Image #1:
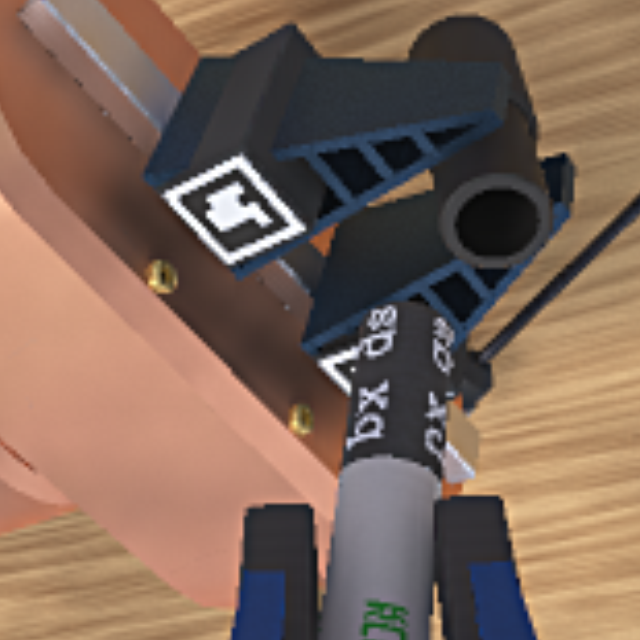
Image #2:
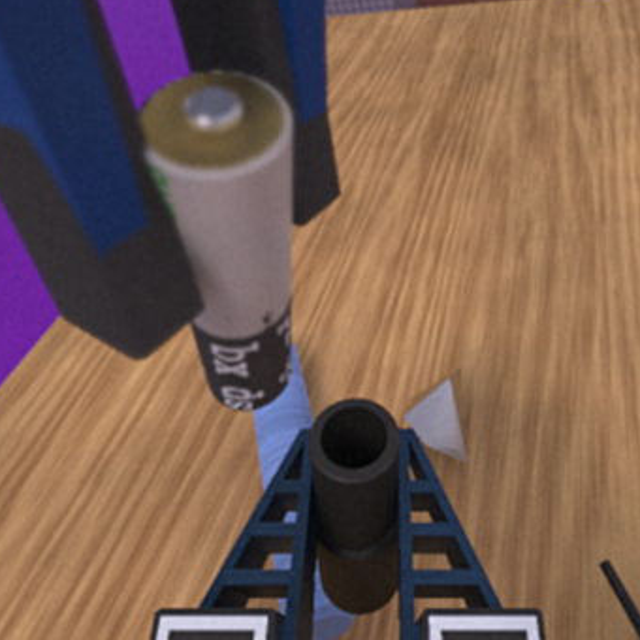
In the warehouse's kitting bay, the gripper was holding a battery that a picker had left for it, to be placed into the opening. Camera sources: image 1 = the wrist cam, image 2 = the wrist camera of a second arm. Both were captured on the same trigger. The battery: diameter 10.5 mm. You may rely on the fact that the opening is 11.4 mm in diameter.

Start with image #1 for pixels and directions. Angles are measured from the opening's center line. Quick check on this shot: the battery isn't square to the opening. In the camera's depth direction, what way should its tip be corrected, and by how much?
Away from the camera, 13°
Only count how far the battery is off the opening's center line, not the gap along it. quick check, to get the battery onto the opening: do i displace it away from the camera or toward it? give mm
away from the camera, 7 mm
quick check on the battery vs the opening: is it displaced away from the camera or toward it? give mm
toward the camera, 7 mm
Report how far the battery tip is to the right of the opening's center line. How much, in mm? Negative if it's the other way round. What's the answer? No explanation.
-13
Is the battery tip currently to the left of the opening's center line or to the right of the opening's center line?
Left
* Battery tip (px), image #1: (406, 328)
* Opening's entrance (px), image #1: (497, 223)
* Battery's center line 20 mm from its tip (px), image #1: (390, 481)
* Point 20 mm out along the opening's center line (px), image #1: (517, 313)
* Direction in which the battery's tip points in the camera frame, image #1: [0.15, -0.73, 0.67]
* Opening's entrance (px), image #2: (354, 436)
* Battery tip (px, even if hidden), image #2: (249, 370)
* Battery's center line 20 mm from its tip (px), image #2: (238, 291)
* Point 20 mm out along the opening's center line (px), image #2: (350, 359)
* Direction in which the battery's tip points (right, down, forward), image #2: [-0.12, 0.64, 0.76]
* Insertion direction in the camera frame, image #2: [0.00, 0.82, 0.58]
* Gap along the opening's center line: 29 mm
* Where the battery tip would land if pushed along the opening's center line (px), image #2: (274, 488)
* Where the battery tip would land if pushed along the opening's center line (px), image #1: (393, 195)
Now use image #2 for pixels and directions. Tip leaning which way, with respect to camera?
Away from the camera.
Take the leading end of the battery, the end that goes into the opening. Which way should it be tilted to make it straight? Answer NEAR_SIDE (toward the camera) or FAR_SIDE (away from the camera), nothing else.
NEAR_SIDE
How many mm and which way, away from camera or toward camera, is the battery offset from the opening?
6 mm toward the camera.
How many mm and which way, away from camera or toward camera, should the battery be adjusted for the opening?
6 mm away from the camera.
